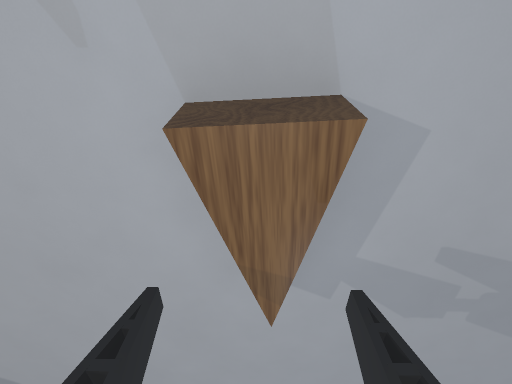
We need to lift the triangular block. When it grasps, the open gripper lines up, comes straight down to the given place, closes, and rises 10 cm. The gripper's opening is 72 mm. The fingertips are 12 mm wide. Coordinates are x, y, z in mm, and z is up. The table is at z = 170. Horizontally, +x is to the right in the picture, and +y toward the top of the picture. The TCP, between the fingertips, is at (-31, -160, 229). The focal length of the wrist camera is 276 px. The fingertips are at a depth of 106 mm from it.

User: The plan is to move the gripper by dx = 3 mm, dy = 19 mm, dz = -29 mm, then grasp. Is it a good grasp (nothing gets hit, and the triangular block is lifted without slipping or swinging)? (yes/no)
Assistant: yes
